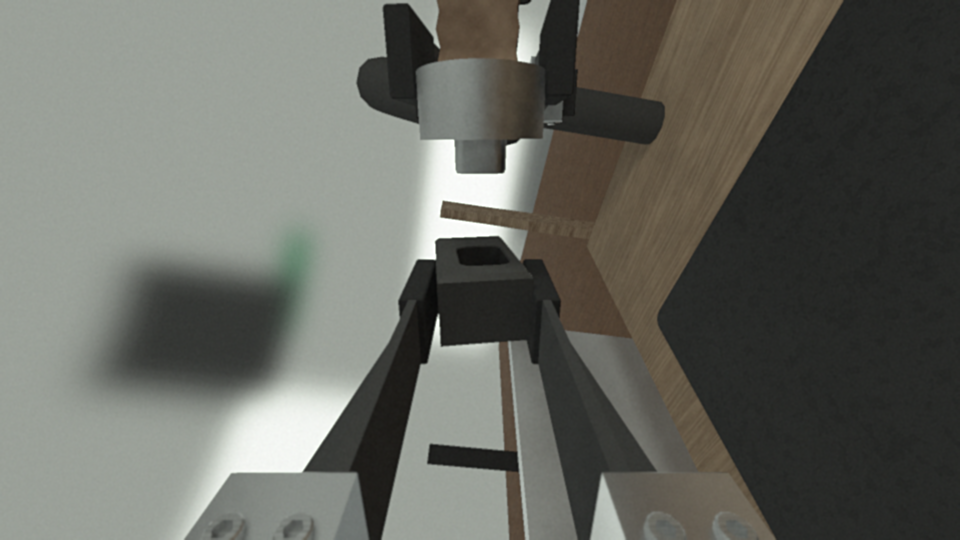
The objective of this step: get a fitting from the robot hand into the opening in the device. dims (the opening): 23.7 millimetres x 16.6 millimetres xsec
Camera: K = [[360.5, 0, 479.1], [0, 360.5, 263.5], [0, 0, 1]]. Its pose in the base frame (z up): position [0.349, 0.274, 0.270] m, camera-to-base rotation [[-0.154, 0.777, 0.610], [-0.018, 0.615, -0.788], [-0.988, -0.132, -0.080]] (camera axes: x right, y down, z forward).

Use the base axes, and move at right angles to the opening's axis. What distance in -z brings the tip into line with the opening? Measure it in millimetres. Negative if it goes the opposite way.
-0.2
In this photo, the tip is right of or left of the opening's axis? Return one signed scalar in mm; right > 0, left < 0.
0.3
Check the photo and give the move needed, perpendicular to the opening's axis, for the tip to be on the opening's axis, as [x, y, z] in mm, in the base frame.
[1.2, -3.3, 0.2]
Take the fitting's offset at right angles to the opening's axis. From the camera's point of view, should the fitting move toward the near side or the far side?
Toward the far side.
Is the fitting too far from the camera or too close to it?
Too close to the camera, by 3.5 mm.
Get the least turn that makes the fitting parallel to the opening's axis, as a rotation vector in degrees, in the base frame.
[0, 0, 1]
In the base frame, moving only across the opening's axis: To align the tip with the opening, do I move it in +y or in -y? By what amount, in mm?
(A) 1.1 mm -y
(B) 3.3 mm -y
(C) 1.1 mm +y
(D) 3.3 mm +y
B
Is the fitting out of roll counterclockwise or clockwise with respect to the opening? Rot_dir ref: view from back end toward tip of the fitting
Clockwise
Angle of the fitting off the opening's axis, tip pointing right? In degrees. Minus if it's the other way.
0
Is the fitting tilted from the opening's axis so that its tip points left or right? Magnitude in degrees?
0°
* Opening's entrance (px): (481, 254)
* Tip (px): (482, 171)
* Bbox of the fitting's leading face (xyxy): [454, 168, 505, 174]
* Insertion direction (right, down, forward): [0.01, 0.95, 0.31]
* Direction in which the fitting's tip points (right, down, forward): [0.01, 0.94, 0.33]
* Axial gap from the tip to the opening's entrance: 28.8 mm
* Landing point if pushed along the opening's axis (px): (482, 257)
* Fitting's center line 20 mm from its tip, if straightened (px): (481, 102)
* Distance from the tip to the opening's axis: 3.5 mm
